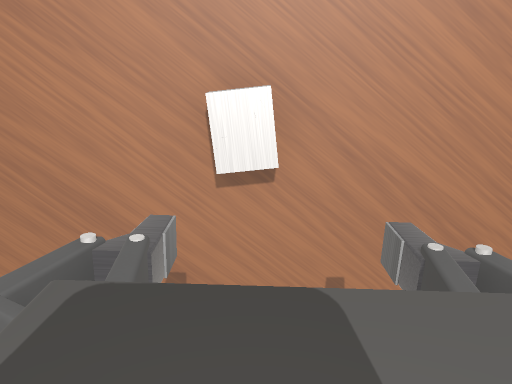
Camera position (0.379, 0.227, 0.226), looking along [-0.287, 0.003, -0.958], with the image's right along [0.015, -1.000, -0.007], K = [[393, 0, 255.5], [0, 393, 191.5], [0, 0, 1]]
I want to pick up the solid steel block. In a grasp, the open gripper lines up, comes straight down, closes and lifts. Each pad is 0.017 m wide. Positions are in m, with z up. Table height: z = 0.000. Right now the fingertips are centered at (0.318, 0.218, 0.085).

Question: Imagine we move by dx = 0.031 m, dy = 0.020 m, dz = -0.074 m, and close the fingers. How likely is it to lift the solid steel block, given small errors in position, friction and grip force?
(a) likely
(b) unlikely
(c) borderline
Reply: a
